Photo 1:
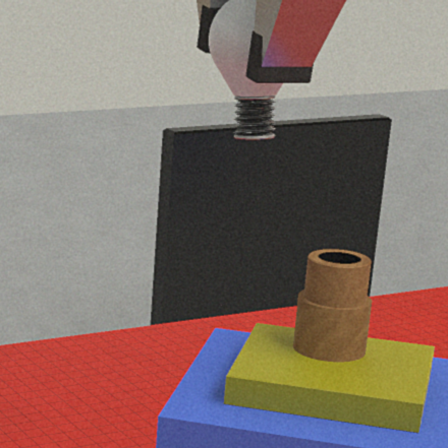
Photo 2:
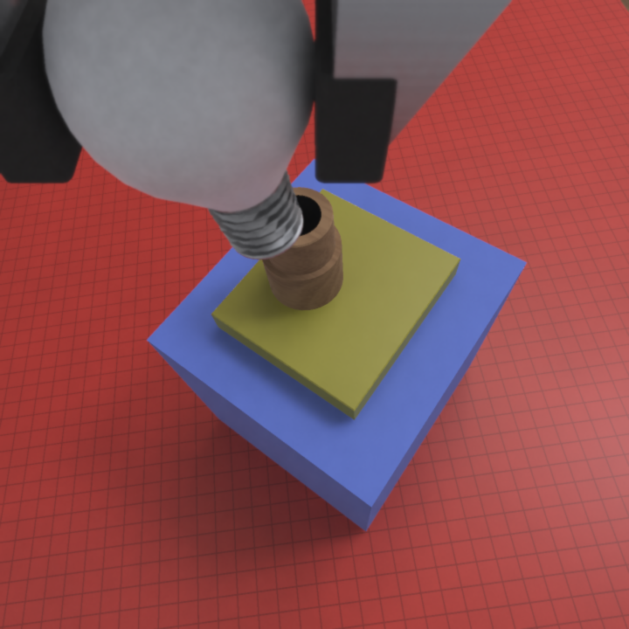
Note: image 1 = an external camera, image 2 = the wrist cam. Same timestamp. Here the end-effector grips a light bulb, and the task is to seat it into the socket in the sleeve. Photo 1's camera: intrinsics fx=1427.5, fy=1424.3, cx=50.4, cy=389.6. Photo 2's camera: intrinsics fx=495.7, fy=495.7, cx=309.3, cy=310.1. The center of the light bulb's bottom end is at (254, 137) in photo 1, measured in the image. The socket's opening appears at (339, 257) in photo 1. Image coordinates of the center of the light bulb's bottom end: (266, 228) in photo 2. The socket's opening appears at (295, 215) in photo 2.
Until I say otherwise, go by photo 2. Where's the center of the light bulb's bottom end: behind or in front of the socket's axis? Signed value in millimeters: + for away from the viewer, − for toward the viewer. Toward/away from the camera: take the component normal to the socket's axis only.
-37.3
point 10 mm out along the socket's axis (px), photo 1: (342, 230)
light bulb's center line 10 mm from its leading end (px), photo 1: (254, 107)
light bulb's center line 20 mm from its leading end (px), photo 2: (225, 144)
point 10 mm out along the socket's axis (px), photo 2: (291, 192)
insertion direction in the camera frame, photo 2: [0.08, 0.46, 0.88]
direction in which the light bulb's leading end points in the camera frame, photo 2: [0.21, 0.44, 0.87]
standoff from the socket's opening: 44.2 mm
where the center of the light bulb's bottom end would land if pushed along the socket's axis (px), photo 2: (294, 334)
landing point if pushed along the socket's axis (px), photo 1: (243, 264)
